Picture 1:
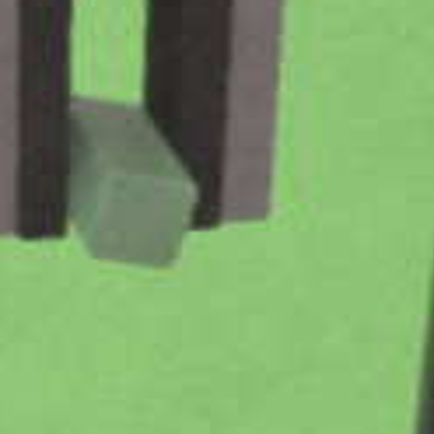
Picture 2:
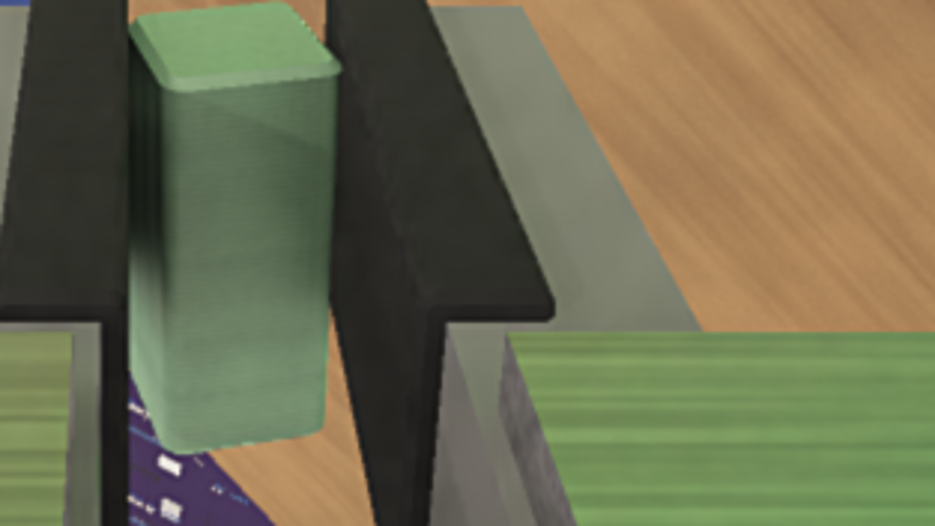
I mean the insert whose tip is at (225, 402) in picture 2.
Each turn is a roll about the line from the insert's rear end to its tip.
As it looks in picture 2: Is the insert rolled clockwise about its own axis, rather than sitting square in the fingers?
no

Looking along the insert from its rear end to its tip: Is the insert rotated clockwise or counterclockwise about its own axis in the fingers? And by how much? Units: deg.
counterclockwise, 13.0°

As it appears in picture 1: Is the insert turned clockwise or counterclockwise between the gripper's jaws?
clockwise
